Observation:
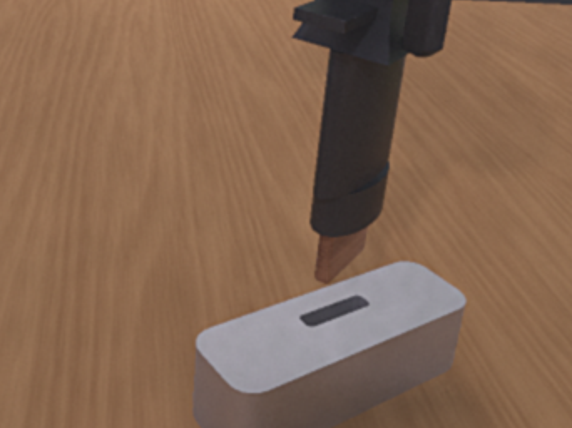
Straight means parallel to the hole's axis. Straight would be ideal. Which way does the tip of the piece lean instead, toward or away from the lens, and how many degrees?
Away from the lens, 3°

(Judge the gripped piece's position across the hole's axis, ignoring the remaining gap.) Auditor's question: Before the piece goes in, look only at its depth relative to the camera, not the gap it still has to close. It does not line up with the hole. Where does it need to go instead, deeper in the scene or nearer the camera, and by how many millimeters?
Deeper in the scene, 13 mm

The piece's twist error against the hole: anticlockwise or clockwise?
The twist error is anticlockwise.

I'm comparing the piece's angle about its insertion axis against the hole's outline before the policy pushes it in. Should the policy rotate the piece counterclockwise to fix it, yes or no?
No.

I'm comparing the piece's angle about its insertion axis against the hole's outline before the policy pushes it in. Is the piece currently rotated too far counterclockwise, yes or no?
Yes.
